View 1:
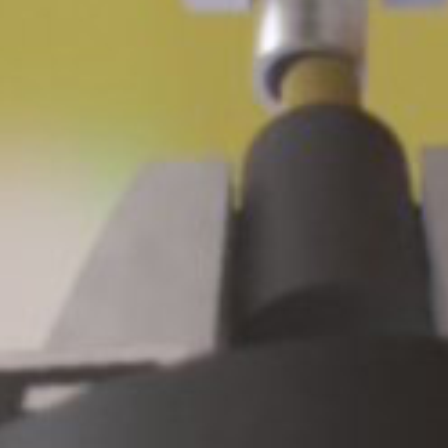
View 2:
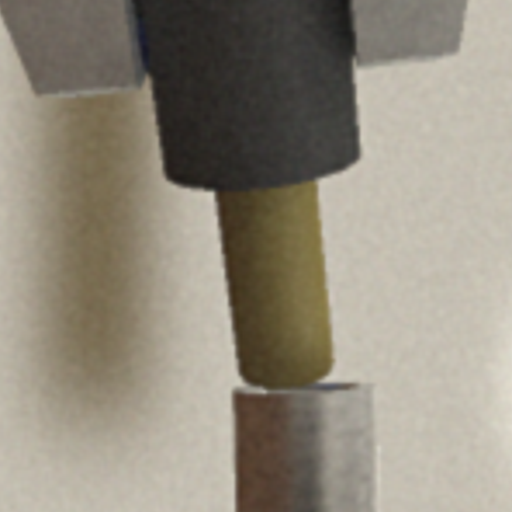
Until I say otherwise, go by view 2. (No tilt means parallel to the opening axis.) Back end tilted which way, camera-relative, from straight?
Toward the camera.
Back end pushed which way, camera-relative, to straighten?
Away from the camera.
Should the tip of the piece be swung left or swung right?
It should be swung left.
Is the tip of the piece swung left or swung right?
It's swung right.
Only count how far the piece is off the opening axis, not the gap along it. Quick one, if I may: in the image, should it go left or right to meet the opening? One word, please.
right
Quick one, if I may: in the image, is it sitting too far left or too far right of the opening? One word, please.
left
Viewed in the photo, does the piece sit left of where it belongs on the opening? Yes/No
Yes
